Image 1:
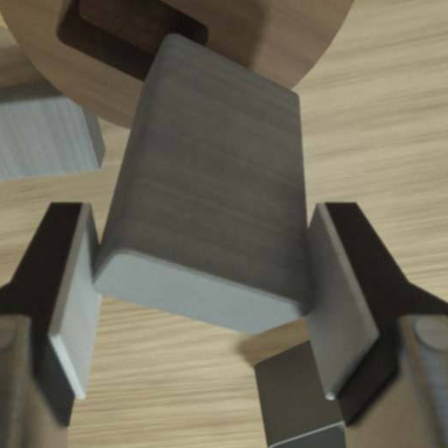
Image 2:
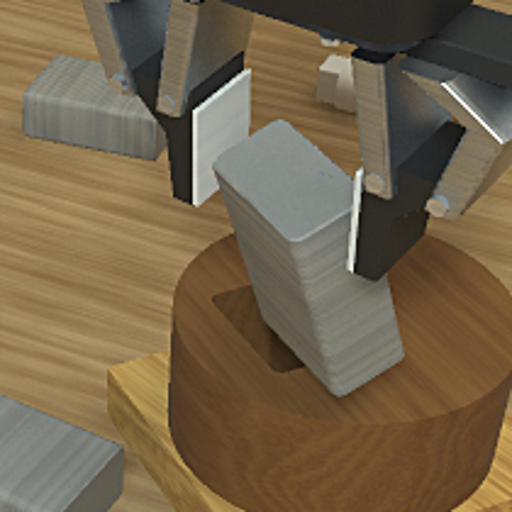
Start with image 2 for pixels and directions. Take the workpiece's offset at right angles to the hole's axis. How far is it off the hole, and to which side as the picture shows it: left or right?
15.6 mm to the right
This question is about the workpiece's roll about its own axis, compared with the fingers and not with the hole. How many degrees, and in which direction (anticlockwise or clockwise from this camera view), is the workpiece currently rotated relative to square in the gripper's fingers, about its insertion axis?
24°, clockwise
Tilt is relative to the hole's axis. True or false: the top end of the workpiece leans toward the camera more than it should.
True
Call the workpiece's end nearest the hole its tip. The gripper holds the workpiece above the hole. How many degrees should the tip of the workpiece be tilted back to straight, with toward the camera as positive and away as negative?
+13°
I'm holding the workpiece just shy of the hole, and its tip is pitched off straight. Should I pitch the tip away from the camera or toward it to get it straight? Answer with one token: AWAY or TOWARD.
TOWARD
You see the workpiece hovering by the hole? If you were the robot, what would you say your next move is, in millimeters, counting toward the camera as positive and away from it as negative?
-22.0 mm
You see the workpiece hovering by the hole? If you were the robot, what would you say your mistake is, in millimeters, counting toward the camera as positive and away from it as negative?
+22.0 mm
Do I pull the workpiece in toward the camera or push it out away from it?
Push it out away from the camera, 22.0 mm.
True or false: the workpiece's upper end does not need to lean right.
false
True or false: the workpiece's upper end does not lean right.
true
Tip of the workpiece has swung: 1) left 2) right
2
